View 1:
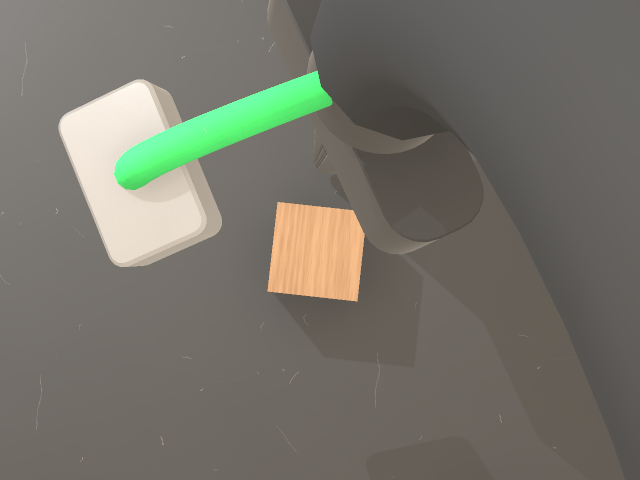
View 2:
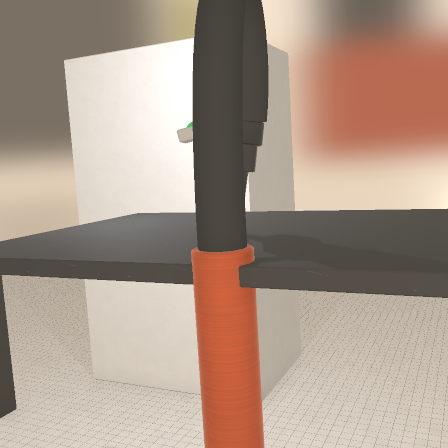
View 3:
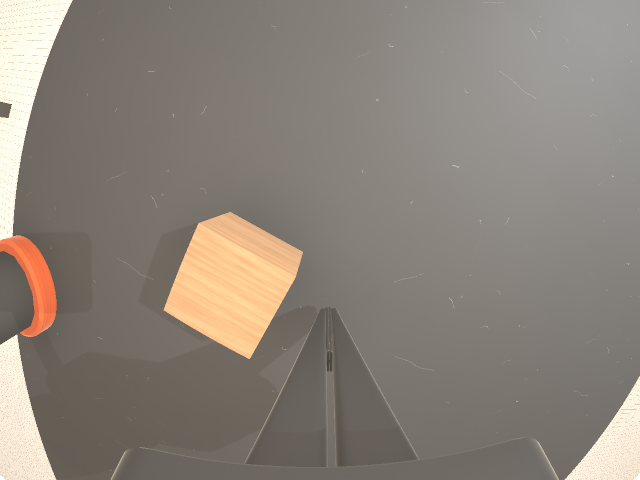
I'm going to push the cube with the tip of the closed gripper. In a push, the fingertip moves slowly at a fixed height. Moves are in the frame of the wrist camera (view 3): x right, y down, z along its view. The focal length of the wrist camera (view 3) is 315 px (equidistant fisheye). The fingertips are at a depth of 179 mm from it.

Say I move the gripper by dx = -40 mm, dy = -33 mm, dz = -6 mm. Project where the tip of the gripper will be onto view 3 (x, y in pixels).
[257, 260]

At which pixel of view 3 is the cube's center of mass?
[237, 279]

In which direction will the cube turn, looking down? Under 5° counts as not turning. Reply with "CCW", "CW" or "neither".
CCW
